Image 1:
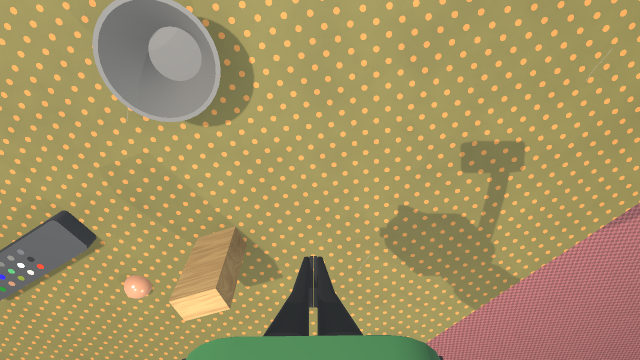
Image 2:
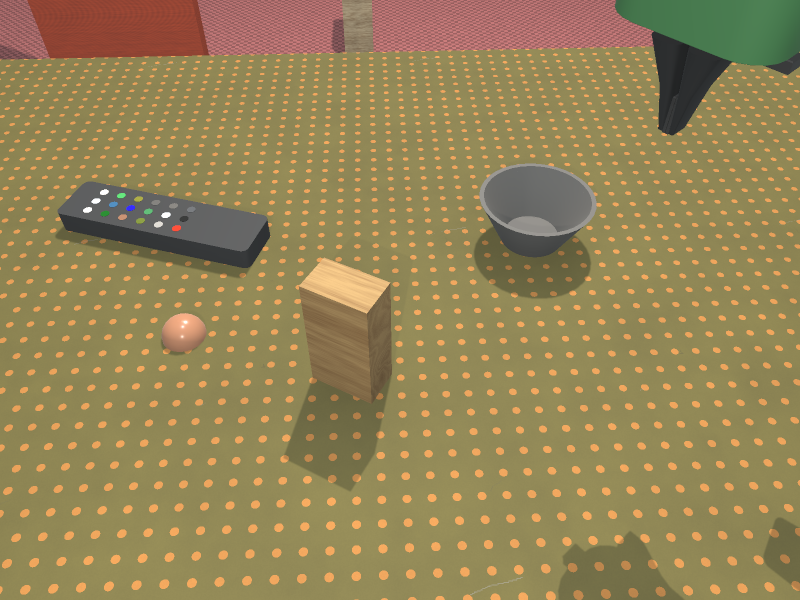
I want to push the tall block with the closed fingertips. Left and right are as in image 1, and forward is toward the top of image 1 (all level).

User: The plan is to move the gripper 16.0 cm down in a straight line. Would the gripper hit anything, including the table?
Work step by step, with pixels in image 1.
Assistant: Path of the gripper's tip: (313, 265) to (313, 134)
Height above the table: 18.1 cm to 2.1 cm
Nothing is in the way.
Answer: No
